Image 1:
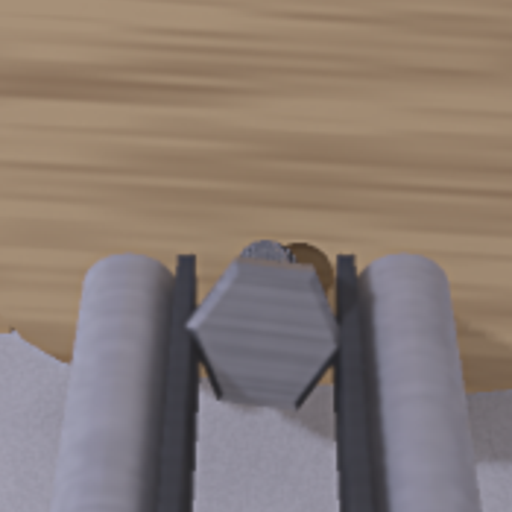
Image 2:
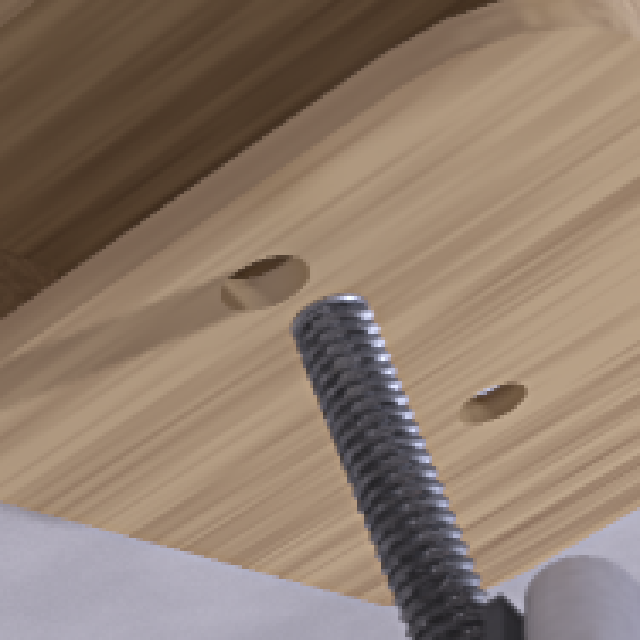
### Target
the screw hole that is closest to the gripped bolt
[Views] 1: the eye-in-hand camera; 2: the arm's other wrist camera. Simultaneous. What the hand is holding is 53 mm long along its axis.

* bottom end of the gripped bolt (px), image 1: (266, 270)
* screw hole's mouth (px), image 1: (299, 277)
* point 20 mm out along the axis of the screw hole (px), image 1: (302, 297)
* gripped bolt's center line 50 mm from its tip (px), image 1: (266, 332)
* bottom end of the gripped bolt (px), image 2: (328, 315)
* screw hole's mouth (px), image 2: (265, 283)
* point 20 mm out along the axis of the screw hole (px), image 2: (334, 463)
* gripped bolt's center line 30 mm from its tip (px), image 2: (440, 598)
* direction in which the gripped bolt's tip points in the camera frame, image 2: [-0.36, -0.84, 0.40]
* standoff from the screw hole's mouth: 5.9 mm
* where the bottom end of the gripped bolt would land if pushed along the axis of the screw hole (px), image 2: (308, 264)
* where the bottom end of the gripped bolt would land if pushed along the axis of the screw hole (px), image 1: (266, 265)
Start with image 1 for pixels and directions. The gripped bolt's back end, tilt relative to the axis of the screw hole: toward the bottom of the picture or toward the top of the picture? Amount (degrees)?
0°
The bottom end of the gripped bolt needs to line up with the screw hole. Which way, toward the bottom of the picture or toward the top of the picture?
down
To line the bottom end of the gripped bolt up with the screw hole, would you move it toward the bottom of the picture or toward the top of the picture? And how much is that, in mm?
down, 1.5 mm
